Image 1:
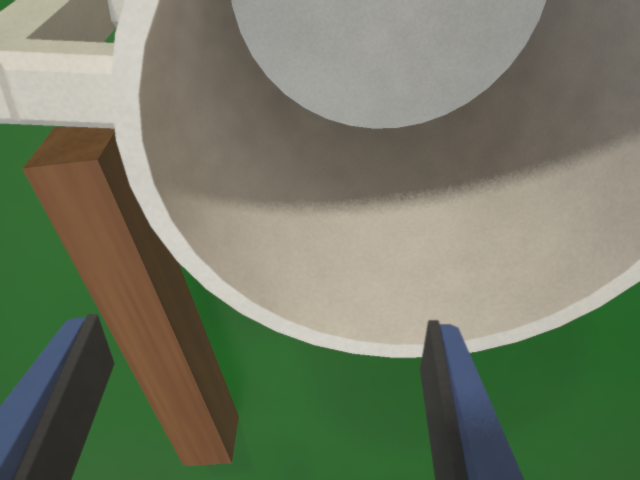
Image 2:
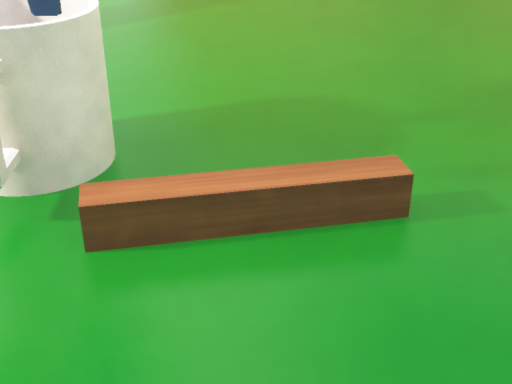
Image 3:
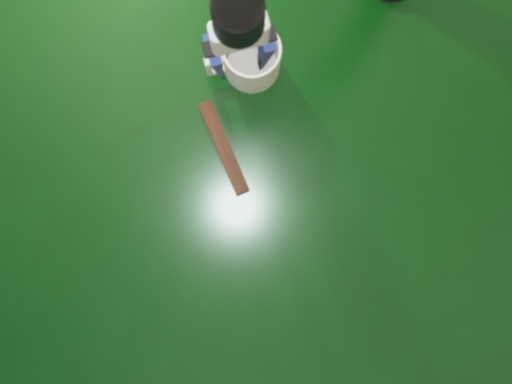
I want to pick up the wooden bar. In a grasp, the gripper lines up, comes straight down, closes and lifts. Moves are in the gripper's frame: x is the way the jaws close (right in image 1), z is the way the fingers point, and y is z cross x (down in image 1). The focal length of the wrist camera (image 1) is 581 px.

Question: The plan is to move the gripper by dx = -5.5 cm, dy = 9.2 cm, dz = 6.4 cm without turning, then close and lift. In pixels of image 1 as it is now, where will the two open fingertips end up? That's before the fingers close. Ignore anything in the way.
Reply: (66, 371) and (210, 374)

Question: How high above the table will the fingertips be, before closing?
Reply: 2.8 cm

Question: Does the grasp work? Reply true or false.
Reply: false
